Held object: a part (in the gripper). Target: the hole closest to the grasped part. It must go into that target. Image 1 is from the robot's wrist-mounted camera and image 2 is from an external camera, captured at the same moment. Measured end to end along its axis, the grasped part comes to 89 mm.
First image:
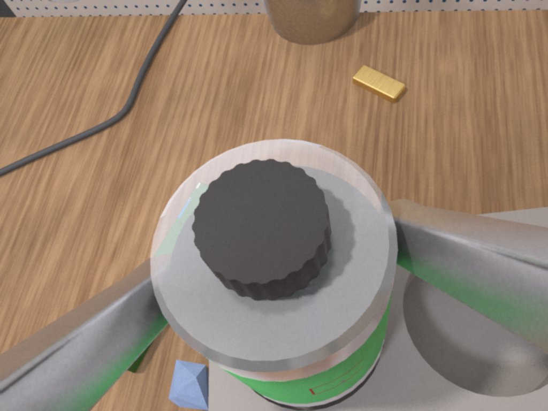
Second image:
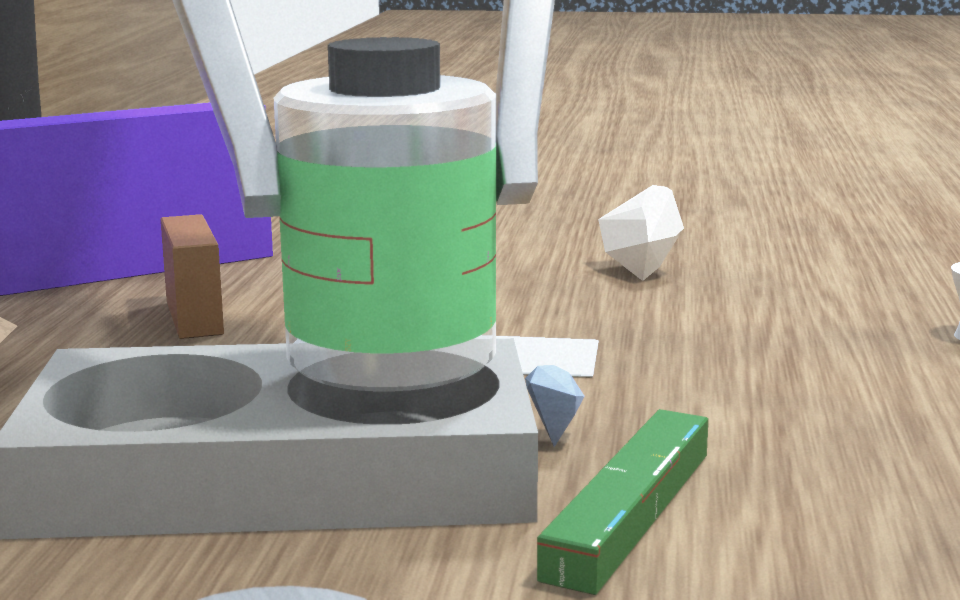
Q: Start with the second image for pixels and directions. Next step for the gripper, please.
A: It's lined up and straight, so push it straight in.
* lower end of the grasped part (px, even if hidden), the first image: (303, 320)
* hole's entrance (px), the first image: (304, 325)
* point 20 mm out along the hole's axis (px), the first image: (298, 311)
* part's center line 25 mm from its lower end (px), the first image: (295, 301)
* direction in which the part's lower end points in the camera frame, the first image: [0.15, 0.45, 0.88]
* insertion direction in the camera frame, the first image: [0.15, 0.45, 0.88]
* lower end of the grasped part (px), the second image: (391, 356)
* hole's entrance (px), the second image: (393, 383)
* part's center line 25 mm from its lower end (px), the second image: (389, 272)
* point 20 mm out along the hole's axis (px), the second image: (392, 318)
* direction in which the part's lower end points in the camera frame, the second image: [0.01, 0.95, 0.30]
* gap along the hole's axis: 8.5 mm
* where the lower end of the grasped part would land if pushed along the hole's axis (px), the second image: (392, 383)
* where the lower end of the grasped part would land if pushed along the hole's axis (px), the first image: (305, 326)
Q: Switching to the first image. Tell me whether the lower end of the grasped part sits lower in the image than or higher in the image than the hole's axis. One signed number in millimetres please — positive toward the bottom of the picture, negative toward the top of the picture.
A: 0.2
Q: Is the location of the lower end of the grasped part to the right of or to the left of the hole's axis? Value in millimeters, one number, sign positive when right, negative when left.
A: 0.4
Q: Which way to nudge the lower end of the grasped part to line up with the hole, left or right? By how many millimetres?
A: left, 0.4 mm
